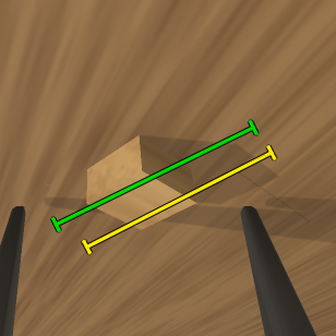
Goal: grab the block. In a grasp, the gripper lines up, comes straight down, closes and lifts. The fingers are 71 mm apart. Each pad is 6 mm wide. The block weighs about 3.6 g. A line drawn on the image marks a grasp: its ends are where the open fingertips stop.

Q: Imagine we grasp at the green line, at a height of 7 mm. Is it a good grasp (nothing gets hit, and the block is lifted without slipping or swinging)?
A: Yes
